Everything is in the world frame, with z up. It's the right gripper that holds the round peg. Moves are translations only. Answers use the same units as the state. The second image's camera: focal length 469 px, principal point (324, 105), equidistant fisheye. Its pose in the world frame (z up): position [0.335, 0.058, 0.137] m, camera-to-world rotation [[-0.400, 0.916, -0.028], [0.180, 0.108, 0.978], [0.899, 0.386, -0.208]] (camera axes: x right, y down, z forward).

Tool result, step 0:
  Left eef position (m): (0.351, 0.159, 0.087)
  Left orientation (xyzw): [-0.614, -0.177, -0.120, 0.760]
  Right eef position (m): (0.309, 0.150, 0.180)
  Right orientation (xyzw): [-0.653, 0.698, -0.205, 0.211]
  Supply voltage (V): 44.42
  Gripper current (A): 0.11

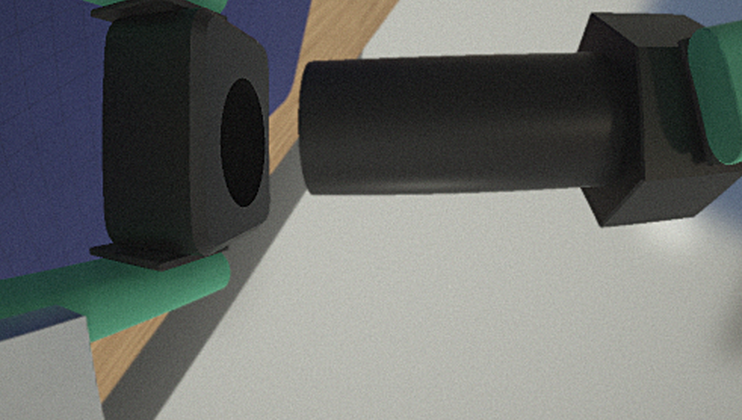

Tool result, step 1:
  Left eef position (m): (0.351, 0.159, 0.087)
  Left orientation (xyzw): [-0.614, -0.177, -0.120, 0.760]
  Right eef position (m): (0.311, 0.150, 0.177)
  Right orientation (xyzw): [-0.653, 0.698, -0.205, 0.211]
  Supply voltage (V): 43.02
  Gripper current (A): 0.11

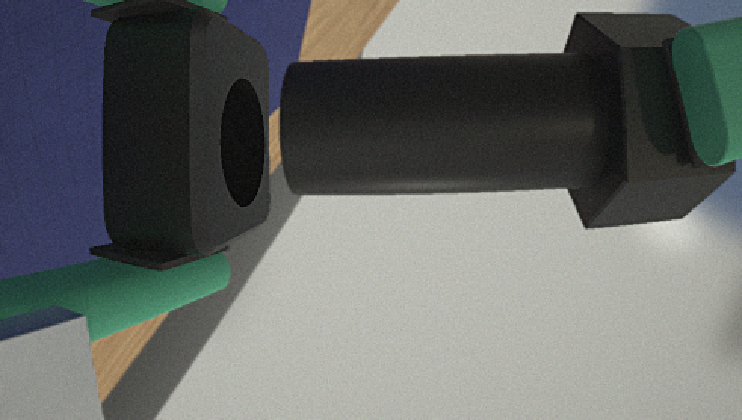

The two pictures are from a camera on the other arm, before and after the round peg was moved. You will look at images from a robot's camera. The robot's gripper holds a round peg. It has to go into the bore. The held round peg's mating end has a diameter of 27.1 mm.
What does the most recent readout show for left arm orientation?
[-0.614, -0.177, -0.120, 0.760]
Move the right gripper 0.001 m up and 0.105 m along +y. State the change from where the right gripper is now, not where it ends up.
(0.000, 0.105, 0.001)
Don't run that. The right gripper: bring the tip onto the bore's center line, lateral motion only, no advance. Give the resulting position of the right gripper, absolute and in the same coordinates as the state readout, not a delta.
(0.313, 0.161, 0.178)
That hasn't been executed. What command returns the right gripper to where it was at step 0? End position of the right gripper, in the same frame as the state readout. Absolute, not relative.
(0.309, 0.150, 0.180)
